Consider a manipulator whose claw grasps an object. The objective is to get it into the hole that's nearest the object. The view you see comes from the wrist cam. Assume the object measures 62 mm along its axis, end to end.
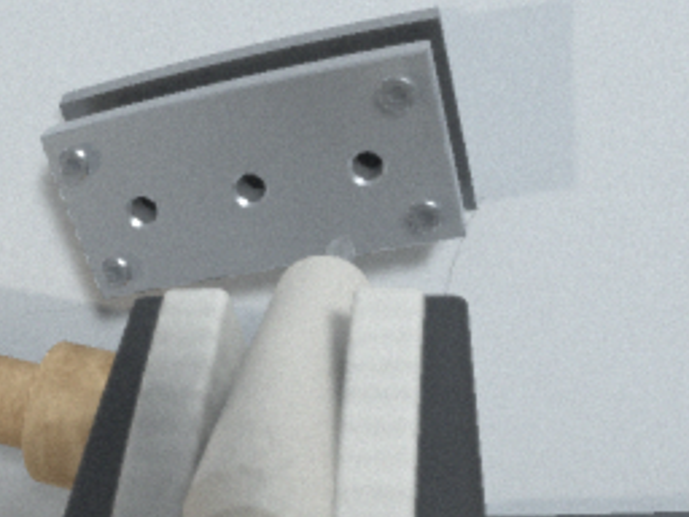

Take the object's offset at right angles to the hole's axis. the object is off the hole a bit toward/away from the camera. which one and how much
away, 1.1 mm
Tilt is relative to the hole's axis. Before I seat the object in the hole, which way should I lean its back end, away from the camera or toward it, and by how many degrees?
Away from the camera, by 7 degrees.
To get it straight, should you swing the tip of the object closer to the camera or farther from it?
closer
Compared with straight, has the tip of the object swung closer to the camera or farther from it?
farther
